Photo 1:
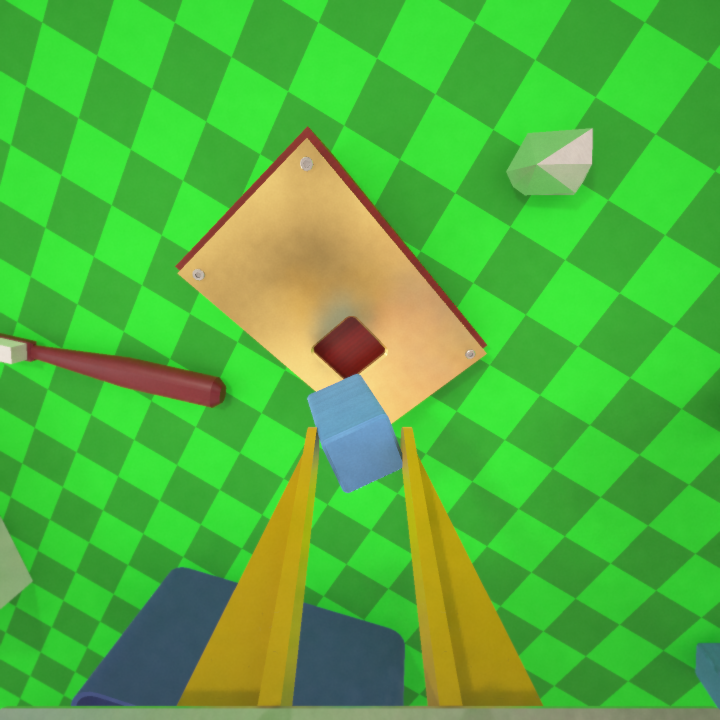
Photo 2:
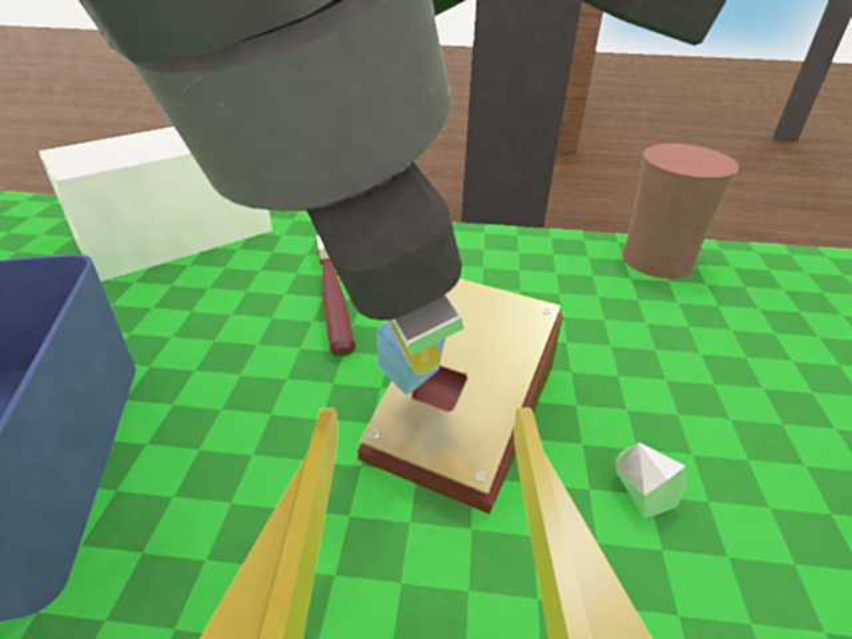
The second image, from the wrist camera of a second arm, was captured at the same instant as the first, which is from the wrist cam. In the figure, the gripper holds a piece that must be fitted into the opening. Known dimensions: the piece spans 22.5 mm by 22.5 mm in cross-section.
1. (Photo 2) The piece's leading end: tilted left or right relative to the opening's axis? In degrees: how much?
left, 10.0°

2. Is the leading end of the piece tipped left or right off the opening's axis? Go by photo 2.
left
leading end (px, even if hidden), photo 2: [407, 366]
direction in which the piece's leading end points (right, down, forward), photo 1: [-0.25, -0.35, 0.91]
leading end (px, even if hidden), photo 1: [342, 406]

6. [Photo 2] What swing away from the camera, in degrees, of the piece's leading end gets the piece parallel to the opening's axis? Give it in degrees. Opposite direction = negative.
-7.7

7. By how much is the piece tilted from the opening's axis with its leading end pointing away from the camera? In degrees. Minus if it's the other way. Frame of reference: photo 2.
7.7
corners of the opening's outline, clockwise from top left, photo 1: [310, 350], [352, 315], [388, 352], [347, 384]
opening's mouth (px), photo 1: [349, 351]
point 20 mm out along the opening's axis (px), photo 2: [435, 365]
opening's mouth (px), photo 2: [439, 385]

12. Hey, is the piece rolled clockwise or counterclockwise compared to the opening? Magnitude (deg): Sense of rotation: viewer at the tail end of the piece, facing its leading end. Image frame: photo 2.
clockwise, 22.9°
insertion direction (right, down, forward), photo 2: [0.12, 0.58, 0.81]
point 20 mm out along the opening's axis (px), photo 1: [353, 376]
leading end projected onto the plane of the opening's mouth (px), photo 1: [340, 376]
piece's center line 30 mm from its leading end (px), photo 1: [362, 447]

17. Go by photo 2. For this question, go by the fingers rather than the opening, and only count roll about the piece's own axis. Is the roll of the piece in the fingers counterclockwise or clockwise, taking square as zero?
counterclockwise
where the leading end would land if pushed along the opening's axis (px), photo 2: [414, 388]

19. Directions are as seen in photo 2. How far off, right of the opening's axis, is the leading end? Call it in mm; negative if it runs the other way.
-13.0

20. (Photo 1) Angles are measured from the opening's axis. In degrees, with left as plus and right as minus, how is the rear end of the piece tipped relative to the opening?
-10.1°

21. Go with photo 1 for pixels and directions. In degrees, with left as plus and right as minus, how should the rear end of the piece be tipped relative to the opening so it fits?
+10.1°
